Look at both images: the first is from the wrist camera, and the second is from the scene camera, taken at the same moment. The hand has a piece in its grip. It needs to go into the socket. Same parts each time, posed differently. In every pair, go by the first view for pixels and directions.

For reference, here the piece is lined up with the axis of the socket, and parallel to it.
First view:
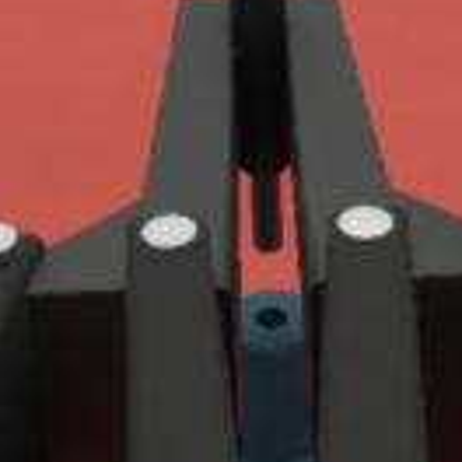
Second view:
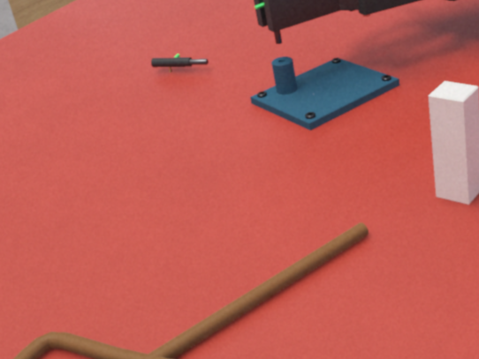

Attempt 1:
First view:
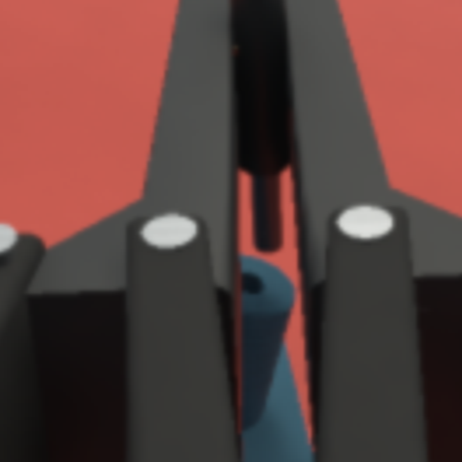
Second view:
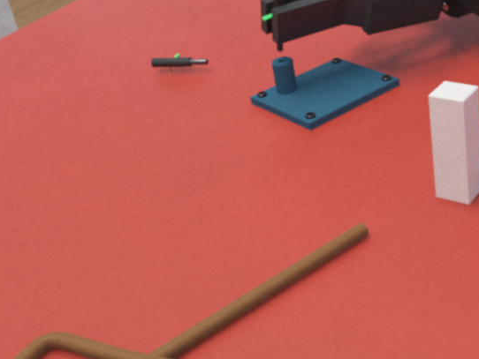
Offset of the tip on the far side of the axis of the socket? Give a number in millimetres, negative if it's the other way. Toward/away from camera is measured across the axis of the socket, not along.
0
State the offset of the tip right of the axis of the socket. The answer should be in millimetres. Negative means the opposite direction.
1
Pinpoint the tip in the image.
(268, 245)
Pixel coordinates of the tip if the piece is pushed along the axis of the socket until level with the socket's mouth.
(257, 285)
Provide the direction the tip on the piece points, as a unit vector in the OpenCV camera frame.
[0.04, 0.90, 0.43]

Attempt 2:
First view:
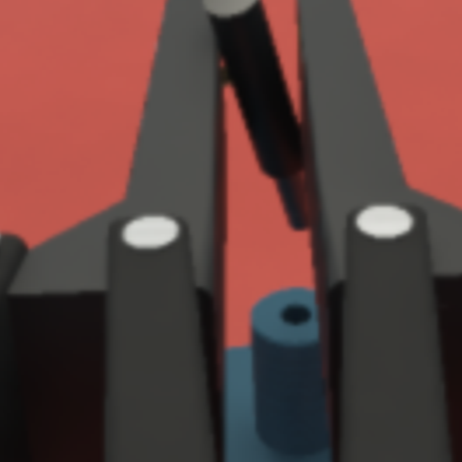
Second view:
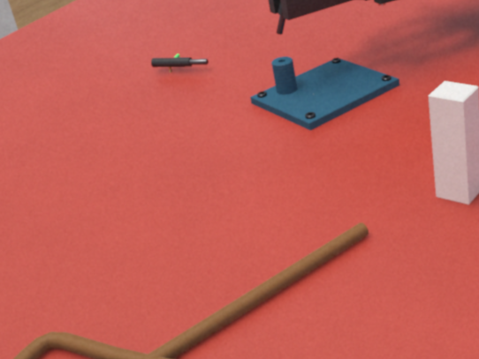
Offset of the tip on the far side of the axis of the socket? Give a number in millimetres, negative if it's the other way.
-2
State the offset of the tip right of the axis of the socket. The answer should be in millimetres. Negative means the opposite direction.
1
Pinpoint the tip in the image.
(301, 219)
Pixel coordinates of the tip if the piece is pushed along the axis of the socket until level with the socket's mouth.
(305, 322)
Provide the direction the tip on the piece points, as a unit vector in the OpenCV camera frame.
[0.21, 0.72, 0.66]

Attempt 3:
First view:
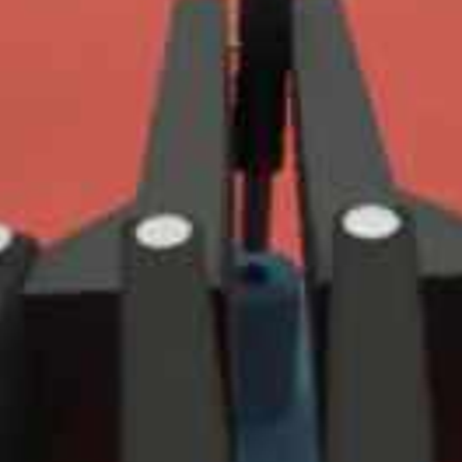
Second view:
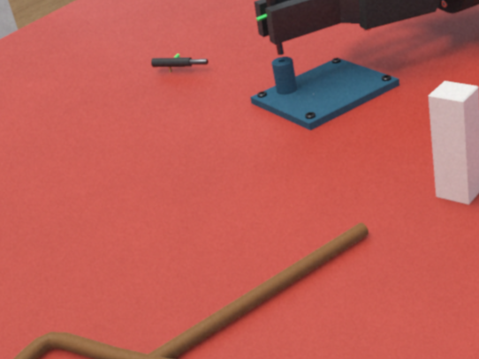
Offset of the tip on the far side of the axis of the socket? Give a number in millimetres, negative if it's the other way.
0
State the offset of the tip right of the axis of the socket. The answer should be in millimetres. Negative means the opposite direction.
0
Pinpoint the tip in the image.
(254, 245)
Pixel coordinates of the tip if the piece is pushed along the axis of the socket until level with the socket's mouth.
(253, 273)
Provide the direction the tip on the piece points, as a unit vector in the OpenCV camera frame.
[-0.04, 0.91, 0.42]

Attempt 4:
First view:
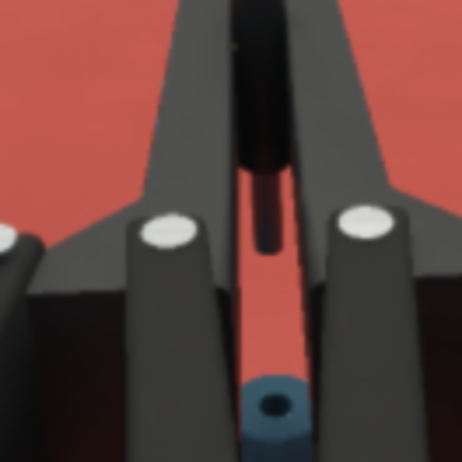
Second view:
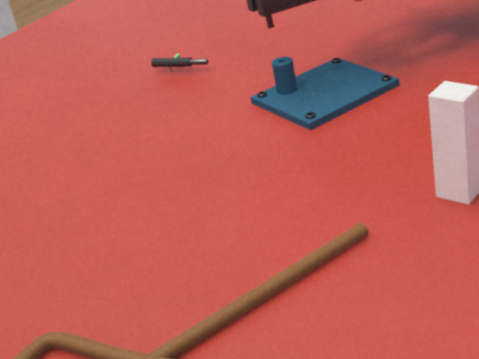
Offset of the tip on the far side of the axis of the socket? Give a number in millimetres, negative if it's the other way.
3
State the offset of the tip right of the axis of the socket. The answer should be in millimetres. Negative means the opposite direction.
0
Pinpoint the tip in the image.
(268, 247)
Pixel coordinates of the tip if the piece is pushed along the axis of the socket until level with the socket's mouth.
(275, 387)
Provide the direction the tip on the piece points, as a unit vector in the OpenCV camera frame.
[0.04, 0.92, 0.38]
